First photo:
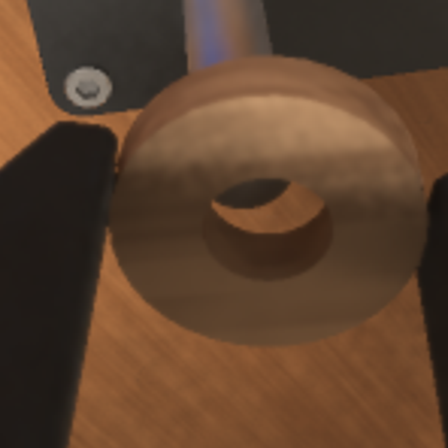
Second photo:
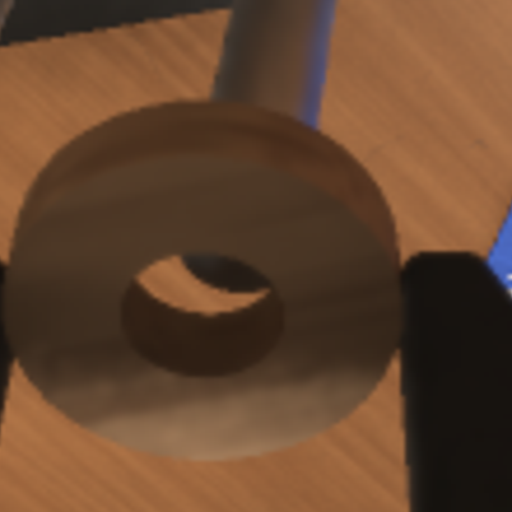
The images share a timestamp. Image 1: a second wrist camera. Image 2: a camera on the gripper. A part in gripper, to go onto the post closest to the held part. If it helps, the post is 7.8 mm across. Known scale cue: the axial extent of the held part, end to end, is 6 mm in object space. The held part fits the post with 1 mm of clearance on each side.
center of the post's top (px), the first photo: x=245, y=170
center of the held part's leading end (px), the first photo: x=267, y=185
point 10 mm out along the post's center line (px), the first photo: x=257, y=252
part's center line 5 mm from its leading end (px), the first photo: x=267, y=224
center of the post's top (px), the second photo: x=237, y=246
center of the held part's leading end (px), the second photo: x=207, y=253
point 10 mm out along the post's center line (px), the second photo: x=215, y=359
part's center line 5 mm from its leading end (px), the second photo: x=203, y=308
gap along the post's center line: 1.3 mm
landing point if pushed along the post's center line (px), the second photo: x=209, y=240
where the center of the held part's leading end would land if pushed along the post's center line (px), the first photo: x=266, y=175

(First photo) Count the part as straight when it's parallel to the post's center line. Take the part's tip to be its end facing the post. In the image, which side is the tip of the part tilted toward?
Right

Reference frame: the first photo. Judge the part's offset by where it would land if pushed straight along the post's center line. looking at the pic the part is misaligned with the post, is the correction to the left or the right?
to the left

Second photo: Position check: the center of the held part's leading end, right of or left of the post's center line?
left

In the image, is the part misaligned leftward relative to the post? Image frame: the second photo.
Yes

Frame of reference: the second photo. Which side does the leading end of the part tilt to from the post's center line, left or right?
left

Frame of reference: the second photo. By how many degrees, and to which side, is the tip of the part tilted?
5° to the left
